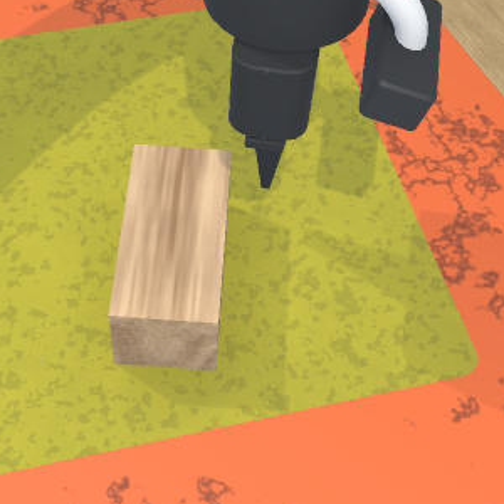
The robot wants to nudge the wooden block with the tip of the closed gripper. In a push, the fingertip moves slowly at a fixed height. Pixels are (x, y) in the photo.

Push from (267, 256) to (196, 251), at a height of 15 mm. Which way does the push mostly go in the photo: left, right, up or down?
left

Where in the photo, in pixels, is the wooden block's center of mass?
(174, 254)

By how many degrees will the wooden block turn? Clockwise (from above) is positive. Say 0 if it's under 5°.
-6
